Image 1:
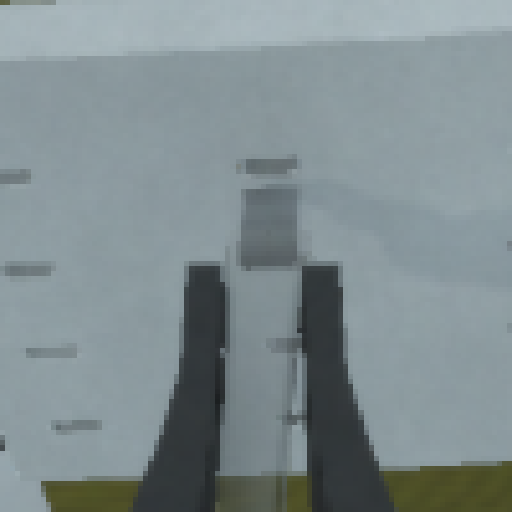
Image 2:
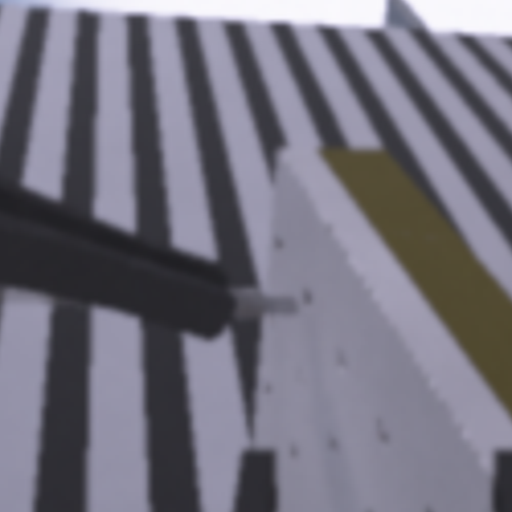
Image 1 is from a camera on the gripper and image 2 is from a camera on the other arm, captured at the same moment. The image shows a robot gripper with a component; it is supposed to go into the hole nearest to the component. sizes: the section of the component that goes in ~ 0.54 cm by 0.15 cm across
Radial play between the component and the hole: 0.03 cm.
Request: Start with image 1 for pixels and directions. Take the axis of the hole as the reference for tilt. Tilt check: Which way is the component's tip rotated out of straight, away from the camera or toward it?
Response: The tip is rotated 2.7° away from the camera.

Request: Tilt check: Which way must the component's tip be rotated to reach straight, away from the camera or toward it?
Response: The tip must be rotated 2.7° toward the camera.

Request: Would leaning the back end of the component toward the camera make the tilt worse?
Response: Yes

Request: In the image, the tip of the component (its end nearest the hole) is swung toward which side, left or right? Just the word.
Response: right

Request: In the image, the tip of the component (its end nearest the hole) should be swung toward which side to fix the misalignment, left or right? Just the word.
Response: left

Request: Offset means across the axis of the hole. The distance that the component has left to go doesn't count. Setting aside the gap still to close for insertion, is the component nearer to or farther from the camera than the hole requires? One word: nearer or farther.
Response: farther

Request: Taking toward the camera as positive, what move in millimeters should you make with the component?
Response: 1 mm

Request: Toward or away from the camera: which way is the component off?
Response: Away from the camera
